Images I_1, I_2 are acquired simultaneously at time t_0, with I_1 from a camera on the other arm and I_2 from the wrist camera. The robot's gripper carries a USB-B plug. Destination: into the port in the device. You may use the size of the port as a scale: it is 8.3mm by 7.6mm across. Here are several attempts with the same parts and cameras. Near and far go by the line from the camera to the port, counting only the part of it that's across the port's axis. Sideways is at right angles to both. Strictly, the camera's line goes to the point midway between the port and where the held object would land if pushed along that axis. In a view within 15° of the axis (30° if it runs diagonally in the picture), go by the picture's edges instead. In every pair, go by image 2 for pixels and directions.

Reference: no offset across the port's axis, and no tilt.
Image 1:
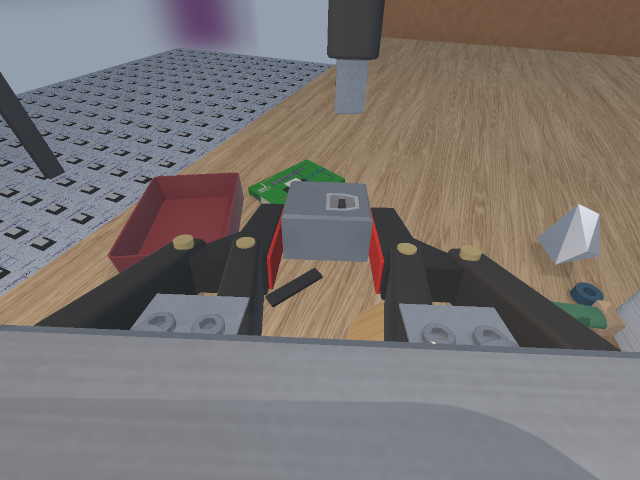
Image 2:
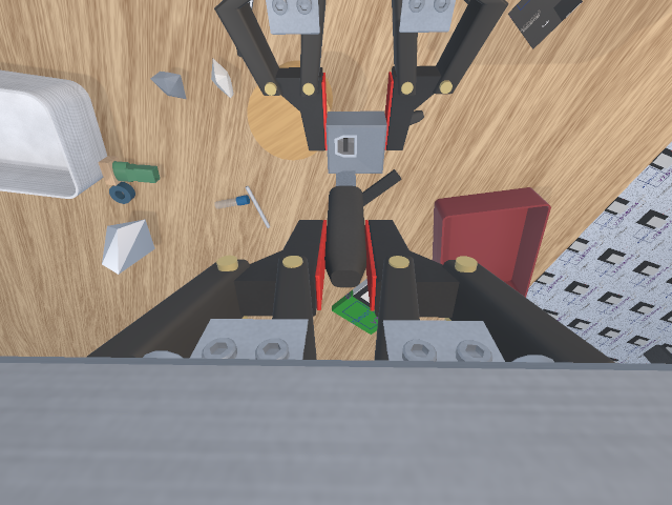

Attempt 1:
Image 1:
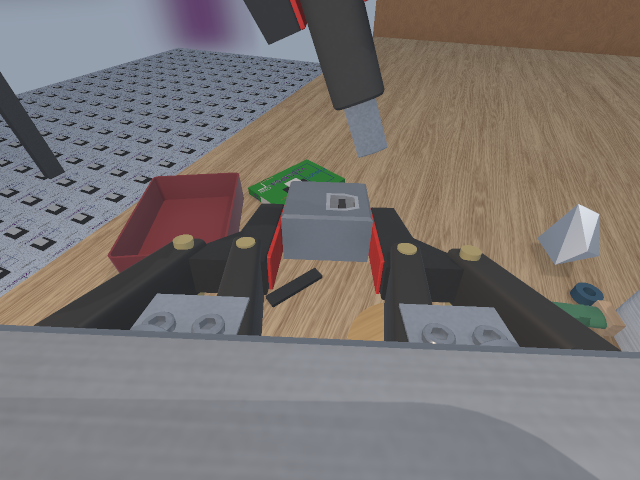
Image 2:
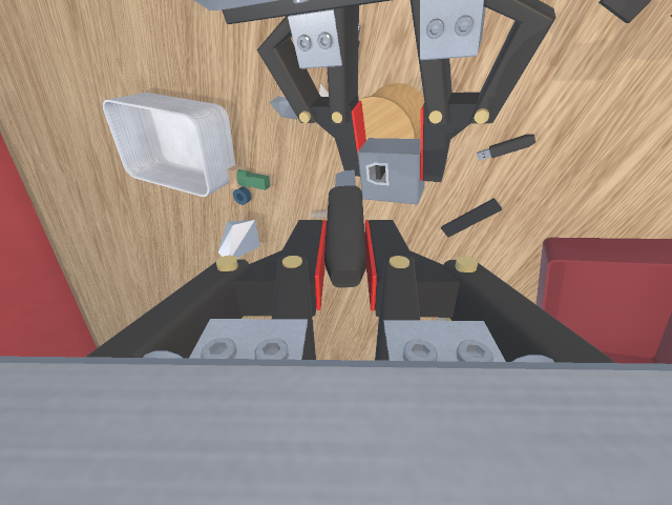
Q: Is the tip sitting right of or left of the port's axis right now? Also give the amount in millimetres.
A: left, 9.5 mm
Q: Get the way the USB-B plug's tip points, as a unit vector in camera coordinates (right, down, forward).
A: [0.02, -0.69, 0.72]
